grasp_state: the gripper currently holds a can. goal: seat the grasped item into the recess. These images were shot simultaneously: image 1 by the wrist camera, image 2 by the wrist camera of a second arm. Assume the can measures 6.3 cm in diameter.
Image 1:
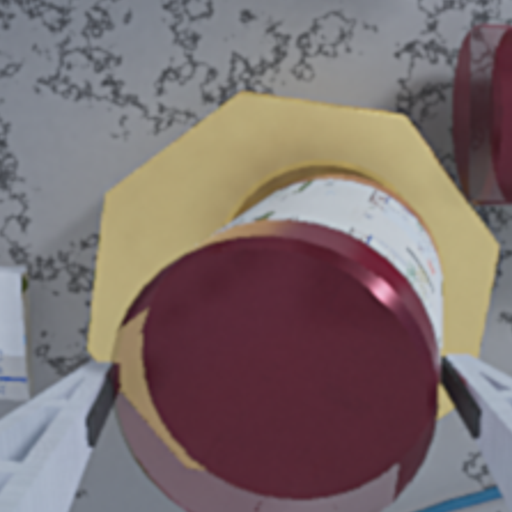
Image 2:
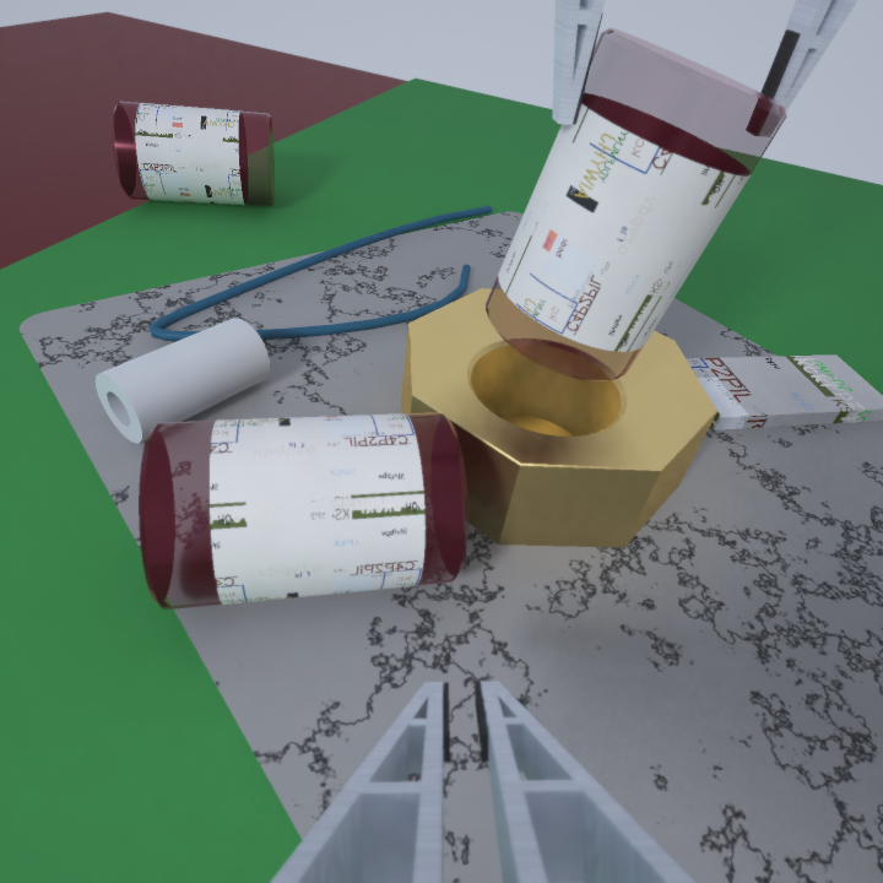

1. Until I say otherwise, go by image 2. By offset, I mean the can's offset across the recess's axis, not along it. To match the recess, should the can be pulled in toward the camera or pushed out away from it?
Pushed out
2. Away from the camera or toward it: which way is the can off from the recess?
toward
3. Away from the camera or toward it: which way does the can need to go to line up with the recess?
away
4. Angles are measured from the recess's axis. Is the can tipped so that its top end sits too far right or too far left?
right
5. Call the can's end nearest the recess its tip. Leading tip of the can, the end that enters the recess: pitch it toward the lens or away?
Away
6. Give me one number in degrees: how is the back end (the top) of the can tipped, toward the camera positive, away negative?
-6°
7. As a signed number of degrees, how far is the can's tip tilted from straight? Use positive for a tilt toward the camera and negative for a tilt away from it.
+6°
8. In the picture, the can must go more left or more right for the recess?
More right
